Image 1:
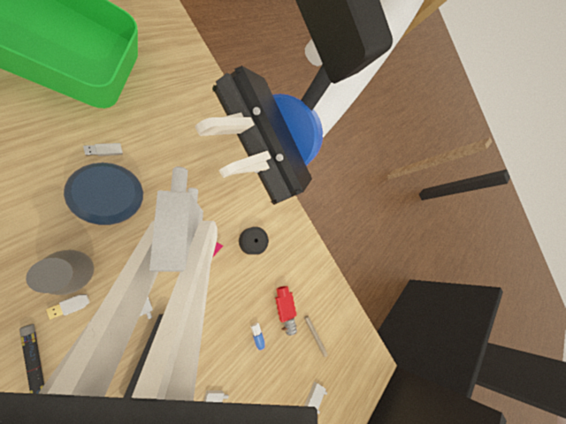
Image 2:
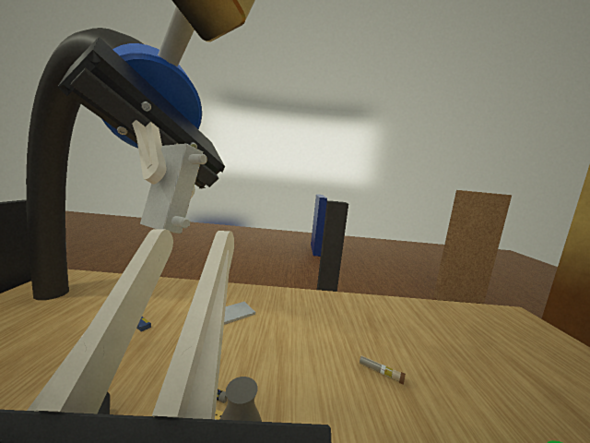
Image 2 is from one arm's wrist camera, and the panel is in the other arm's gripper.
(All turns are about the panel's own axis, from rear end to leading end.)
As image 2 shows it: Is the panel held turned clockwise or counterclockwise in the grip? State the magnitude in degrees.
counterclockwise, 15°

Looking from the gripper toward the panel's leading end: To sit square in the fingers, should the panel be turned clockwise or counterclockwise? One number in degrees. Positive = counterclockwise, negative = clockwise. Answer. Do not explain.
15

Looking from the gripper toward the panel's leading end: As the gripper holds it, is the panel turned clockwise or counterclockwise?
clockwise

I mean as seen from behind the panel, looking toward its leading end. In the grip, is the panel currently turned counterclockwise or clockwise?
clockwise
